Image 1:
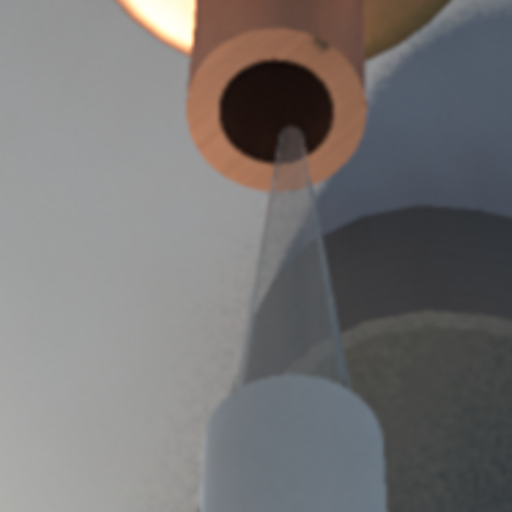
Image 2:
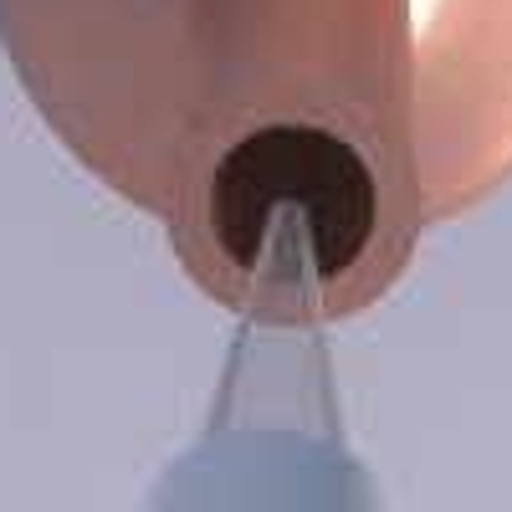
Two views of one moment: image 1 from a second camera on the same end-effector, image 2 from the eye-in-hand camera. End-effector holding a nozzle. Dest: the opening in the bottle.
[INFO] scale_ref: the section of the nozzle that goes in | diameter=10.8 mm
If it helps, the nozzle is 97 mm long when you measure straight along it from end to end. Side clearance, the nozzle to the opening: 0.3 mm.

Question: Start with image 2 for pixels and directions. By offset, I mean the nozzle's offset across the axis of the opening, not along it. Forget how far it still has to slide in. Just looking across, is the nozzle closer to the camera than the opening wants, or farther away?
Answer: closer
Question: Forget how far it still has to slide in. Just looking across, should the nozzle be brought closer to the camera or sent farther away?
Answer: farther away
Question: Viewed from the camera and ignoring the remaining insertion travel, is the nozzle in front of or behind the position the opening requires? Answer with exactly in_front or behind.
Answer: in_front
